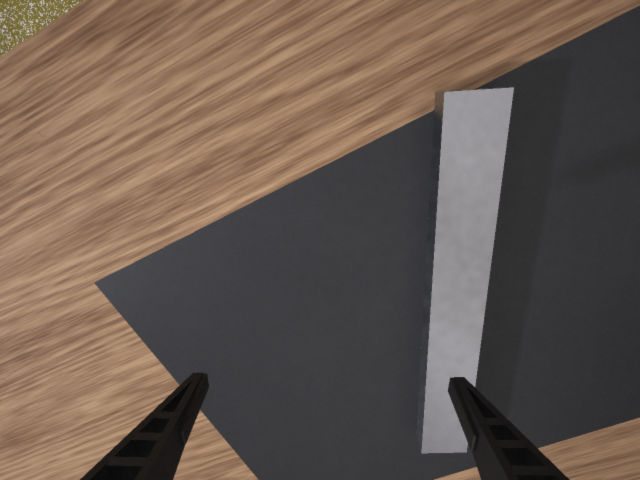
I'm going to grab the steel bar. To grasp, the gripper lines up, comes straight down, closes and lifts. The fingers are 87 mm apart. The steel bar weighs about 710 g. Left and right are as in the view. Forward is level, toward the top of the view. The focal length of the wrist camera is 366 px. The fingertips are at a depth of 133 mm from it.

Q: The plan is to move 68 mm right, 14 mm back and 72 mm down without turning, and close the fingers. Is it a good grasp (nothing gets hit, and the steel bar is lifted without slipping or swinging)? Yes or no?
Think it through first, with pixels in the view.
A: Open fingertips: (371, 306) and (530, 308)
Their height above the table: 7 mm
Way in: clear.
The fingers overlap it by 7 mm from their tips.
Width at the pads: 29 mm
Once gripped, the pads press on it head-on.
Weight: about 710 g
Center of mass: (453, 302), 3 mm horizontally from the middle of where it's gripped
The pads can hold that.
Answer: Yes

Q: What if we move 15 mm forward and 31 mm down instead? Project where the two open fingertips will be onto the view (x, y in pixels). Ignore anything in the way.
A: (226, 300) and (431, 302)

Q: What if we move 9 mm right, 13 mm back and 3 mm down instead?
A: (237, 400) and (463, 404)
